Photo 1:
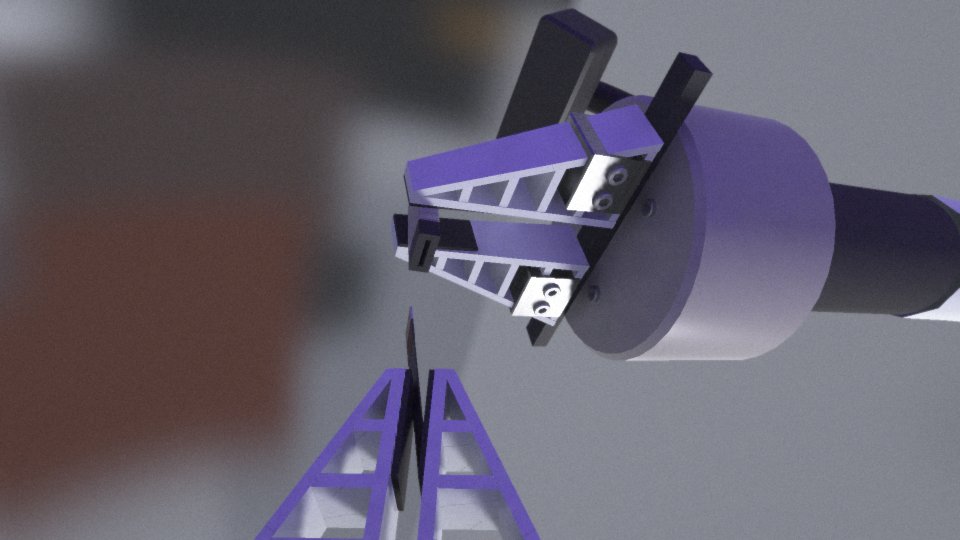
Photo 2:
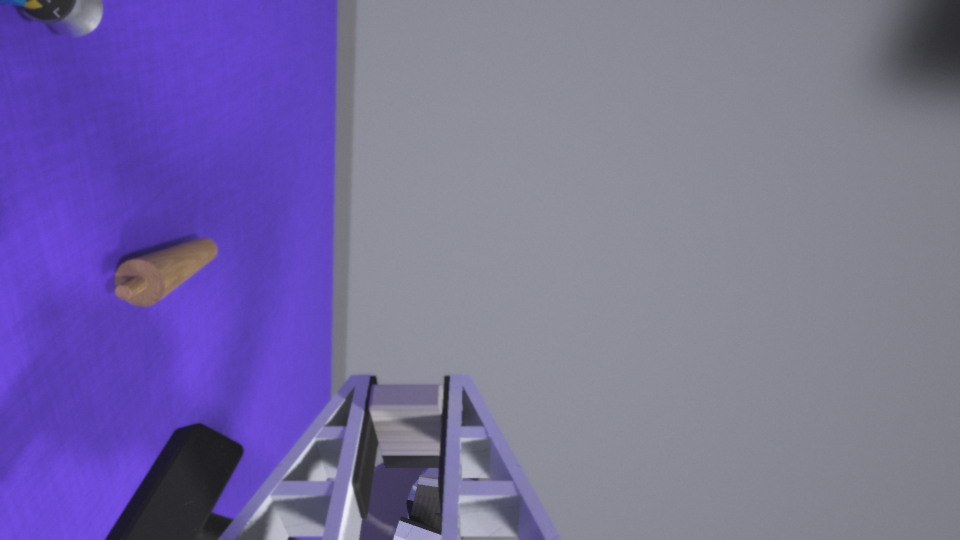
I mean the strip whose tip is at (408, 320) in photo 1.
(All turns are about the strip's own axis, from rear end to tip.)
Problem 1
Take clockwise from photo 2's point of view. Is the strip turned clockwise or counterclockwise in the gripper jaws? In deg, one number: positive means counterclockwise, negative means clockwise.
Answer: 11
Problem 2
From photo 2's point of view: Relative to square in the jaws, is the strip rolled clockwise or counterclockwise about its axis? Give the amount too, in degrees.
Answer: counterclockwise, 11 deg
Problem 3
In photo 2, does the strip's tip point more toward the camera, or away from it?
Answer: toward
